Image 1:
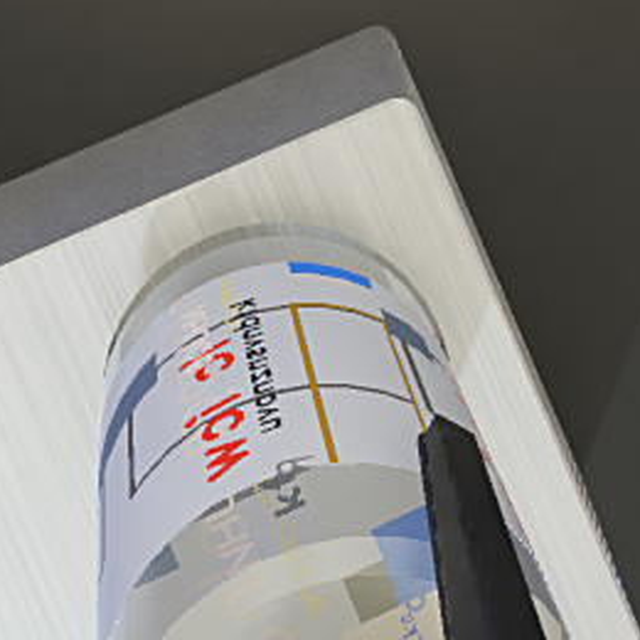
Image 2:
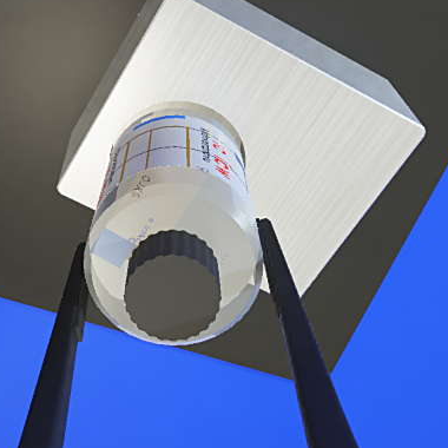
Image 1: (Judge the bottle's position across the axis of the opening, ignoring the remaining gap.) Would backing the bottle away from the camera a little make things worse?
No

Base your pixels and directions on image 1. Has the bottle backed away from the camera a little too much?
No

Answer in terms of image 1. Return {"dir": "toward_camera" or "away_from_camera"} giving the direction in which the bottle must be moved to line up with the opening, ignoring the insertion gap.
{"dir": "away_from_camera"}

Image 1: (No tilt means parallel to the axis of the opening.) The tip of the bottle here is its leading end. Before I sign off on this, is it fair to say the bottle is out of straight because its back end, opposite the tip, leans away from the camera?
Yes

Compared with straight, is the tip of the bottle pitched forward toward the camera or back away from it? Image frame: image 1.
The tip is pitched forward toward the camera.

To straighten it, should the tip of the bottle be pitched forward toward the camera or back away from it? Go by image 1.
The tip should be pitched back away from the camera.

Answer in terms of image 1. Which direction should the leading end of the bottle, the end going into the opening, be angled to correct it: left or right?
right

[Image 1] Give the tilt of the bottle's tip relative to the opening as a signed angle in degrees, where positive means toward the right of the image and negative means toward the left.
-6.4°

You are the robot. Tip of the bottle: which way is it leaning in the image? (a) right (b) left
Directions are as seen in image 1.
b
